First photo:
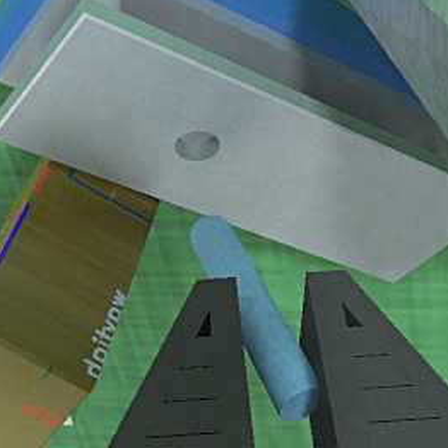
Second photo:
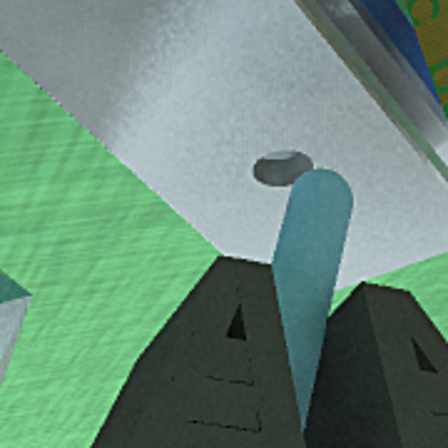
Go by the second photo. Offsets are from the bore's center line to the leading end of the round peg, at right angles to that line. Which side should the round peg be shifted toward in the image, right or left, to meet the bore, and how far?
Left, 4.3 mm

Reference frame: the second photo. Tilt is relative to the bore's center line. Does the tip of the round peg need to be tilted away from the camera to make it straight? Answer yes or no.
no

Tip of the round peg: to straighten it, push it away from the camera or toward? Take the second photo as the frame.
Toward

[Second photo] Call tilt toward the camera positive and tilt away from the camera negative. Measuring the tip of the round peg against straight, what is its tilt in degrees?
-6.2°

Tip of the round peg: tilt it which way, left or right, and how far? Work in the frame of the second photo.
18.6° to the left

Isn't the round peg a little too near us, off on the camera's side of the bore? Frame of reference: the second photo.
Yes
